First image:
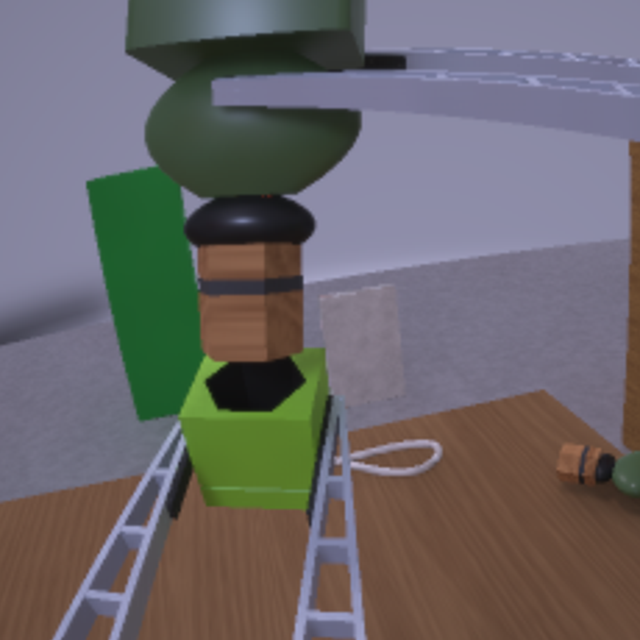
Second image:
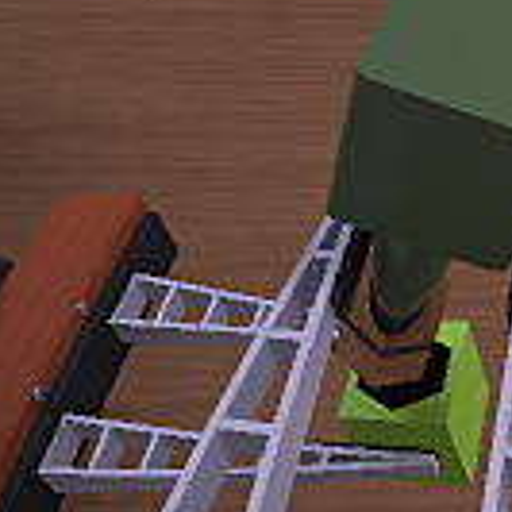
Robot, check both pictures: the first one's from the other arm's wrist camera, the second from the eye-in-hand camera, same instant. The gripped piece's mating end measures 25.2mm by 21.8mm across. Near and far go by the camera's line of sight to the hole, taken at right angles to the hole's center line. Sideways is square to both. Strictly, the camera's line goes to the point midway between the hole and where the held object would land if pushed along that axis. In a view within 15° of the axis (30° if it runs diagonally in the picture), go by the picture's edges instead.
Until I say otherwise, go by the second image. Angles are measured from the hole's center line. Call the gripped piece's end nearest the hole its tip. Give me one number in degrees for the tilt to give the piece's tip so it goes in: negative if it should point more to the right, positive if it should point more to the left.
-21°
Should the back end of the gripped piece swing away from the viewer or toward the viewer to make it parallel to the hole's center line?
Away
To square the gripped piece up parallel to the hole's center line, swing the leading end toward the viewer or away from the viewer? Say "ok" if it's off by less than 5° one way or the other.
Toward
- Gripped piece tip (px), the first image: (251, 353)
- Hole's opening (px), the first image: (254, 380)
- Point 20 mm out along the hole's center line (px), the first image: (242, 312)
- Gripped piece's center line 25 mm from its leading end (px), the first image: (248, 246)
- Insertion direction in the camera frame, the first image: [0.00, 0.78, 0.62]
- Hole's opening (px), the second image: (403, 368)
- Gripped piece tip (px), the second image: (382, 348)
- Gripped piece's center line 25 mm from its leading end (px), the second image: (400, 288)
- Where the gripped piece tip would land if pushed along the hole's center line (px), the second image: (393, 372)
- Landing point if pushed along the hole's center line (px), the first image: (258, 387)
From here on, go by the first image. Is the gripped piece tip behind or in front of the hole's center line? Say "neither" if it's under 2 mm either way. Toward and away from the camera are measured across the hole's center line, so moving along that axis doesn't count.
In front
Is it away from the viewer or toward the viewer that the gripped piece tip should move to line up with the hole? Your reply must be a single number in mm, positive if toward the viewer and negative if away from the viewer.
-2.9
